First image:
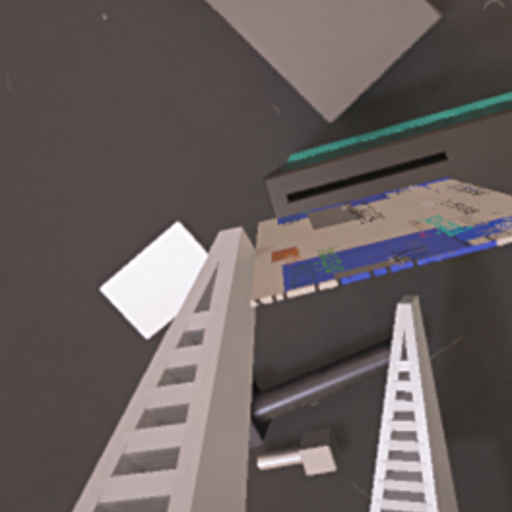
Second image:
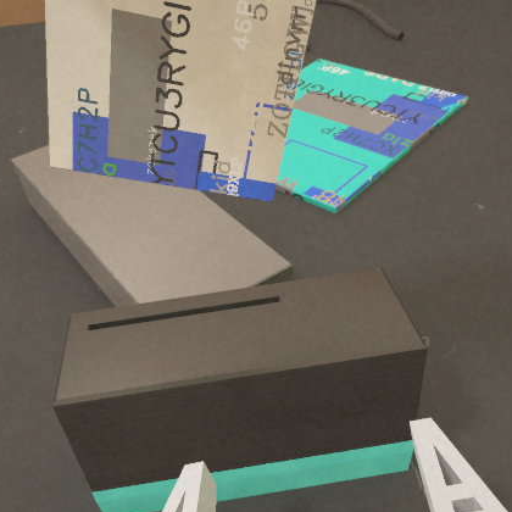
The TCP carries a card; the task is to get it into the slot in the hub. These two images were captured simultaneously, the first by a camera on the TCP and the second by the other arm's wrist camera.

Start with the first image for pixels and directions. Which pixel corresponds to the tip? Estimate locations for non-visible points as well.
(354, 201)
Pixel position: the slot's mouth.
(365, 177)
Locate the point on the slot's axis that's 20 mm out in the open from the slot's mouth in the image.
(356, 189)
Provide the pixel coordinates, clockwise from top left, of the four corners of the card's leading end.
(263, 221), (441, 179), (442, 182), (264, 224)
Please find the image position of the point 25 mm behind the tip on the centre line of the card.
(366, 212)
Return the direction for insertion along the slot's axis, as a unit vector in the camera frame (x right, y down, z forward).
[0.17, -0.07, 0.98]
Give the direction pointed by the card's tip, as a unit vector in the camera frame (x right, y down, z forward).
[-0.09, 0.03, 1.00]
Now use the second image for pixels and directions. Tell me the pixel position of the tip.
(164, 184)
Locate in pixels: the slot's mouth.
(184, 312)
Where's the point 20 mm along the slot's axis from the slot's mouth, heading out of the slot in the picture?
(172, 252)
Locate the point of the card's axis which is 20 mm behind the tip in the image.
(173, 98)
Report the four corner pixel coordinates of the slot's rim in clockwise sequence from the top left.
(89, 324), (278, 295), (280, 301), (88, 330)
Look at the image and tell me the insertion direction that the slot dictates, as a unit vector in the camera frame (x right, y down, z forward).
[0.09, 0.74, 0.66]
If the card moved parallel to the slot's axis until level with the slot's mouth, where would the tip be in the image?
(190, 312)
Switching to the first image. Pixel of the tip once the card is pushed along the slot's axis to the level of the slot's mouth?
(370, 177)
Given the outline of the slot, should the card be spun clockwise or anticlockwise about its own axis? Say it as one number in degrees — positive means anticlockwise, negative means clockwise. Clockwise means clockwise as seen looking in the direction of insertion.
4
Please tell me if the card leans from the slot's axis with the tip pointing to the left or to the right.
left
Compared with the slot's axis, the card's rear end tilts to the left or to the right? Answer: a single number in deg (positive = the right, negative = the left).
15
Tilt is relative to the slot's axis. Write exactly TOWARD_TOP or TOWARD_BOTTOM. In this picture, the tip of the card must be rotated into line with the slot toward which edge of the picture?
TOWARD_TOP
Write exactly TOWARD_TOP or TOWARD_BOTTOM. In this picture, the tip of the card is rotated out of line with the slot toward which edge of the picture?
TOWARD_BOTTOM
